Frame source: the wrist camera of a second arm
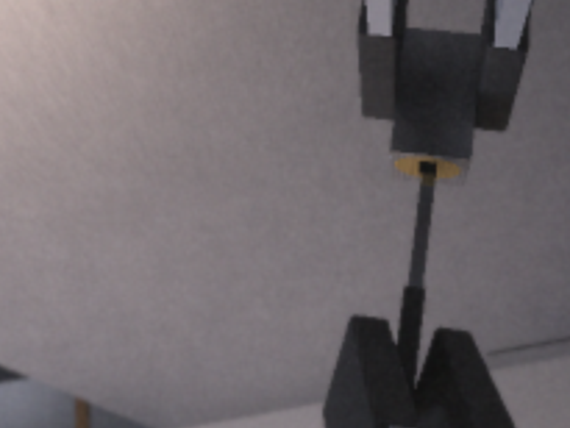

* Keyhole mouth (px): (427, 167)
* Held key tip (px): (428, 175)
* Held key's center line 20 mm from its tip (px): (416, 281)
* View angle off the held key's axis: 73°
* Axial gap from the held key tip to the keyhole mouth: 1.8 mm
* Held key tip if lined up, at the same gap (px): (426, 176)
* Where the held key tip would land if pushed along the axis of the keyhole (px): (429, 166)
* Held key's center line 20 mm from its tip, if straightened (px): (417, 281)

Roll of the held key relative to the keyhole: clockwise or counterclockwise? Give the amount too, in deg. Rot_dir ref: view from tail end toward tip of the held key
Unclear from this view: somewhere between 5° clockwise and 32° counterclockwise. A closer look or another angle would help.

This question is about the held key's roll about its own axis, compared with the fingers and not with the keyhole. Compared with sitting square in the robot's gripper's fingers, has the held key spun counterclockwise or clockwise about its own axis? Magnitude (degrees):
Unclear from this view: probably between 1° clockwise and 36° counterclockwise. I'd look again from closer, or from another side.
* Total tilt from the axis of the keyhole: 1°
